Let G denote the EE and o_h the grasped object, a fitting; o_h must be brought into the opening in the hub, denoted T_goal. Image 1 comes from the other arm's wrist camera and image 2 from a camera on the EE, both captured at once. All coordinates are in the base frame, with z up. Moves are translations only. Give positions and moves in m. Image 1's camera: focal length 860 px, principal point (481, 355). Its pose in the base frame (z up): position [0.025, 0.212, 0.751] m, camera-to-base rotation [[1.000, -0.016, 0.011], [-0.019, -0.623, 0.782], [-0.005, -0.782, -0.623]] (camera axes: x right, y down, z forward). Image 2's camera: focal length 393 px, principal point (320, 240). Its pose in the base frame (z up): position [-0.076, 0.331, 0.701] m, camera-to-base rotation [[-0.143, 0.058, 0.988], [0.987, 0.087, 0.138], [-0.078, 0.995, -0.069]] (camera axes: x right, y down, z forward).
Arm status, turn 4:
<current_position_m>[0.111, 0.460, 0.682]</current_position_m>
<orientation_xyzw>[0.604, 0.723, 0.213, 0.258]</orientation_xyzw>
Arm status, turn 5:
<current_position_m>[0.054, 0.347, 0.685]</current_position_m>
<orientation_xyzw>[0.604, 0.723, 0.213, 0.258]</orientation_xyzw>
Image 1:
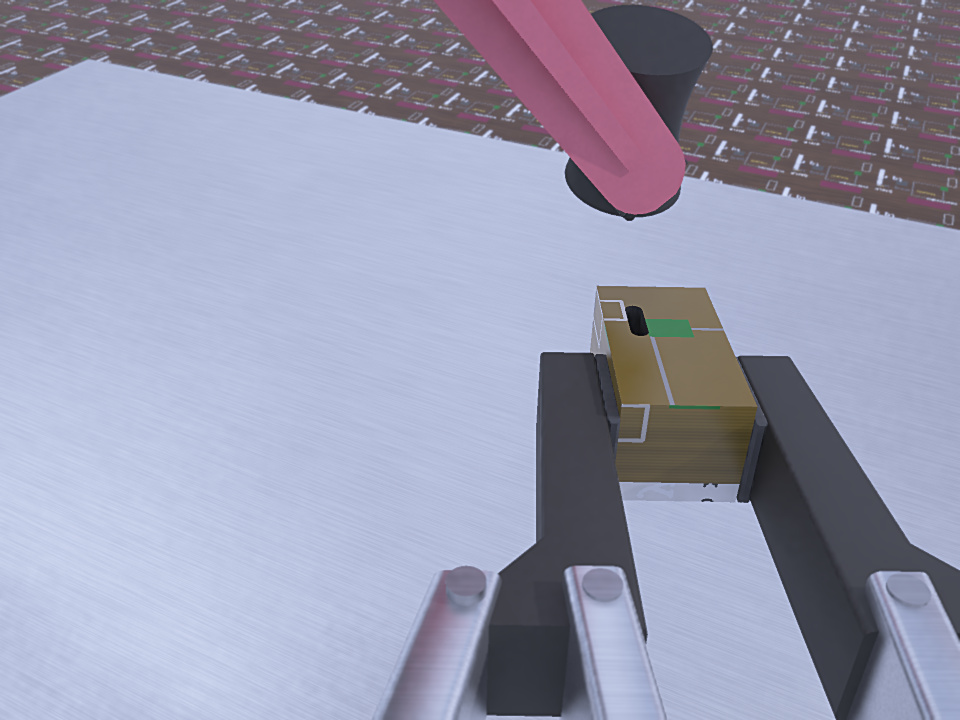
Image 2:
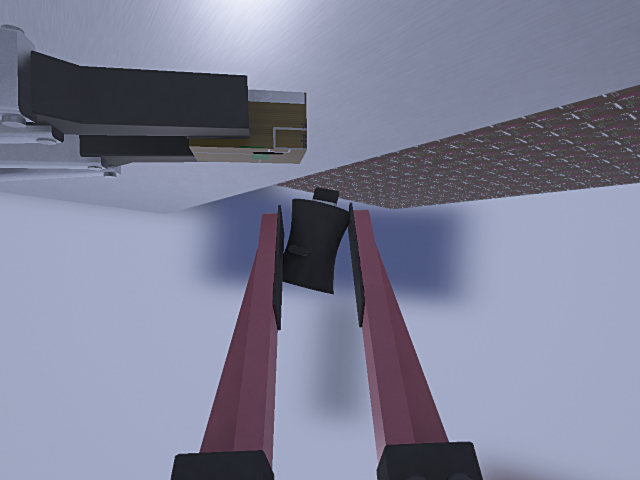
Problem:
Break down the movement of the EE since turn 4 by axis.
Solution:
[-0.057, -0.113, 0.003]
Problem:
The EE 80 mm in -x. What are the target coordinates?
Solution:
[-0.026, 0.347, 0.685]
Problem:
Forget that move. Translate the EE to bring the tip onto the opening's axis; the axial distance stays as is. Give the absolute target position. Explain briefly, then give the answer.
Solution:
Now at [0.054, 0.347, 0.685]
Move by [0.002, -0.019, 0.002]
x: 0.054 + 0.002 = 0.056
y: 0.347 - 0.019 = 0.328
z: 0.685 + 0.002 = 0.687
Final answer: [0.056, 0.328, 0.687]
